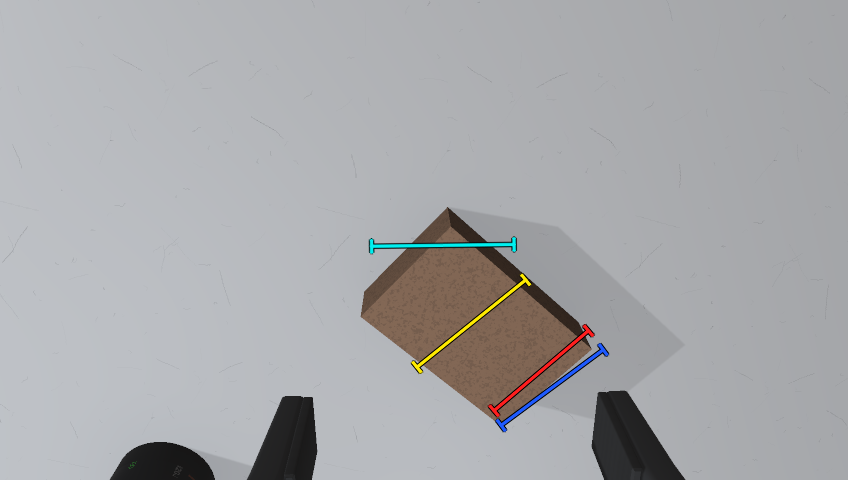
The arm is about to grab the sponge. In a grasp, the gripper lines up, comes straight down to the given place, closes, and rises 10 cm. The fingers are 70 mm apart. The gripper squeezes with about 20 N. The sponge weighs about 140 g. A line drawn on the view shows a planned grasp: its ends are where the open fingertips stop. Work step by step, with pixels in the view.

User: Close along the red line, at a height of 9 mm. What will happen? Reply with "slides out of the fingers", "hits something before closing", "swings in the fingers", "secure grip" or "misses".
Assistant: Open fingertips: (494, 410) and (588, 330)
Way in: clear.
The fingers overlap it by 18 mm from their tips.
Width at the pads: 63 mm
Once gripped, the pads press on it head-on.
Weight: about 140 g
Center of mass: (475, 319), 48 mm horizontally from the middle of where it's gripped
The pads can hold that.
Answer: secure grip
